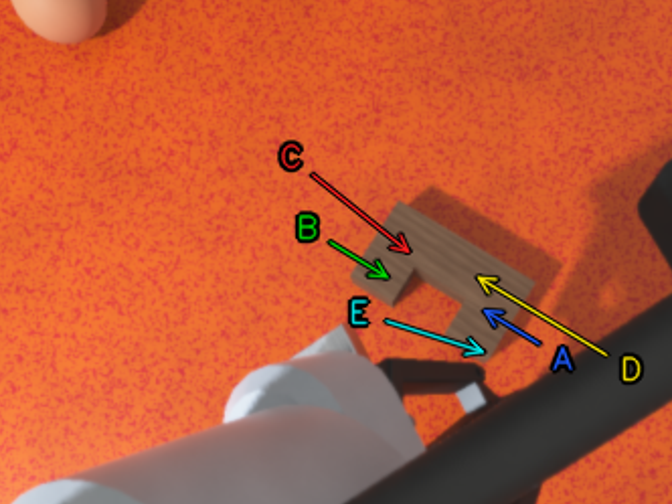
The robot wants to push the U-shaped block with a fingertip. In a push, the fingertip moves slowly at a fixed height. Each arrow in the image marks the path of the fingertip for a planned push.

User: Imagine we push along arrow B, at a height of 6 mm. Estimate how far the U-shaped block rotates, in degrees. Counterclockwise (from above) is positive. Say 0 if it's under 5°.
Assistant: 10
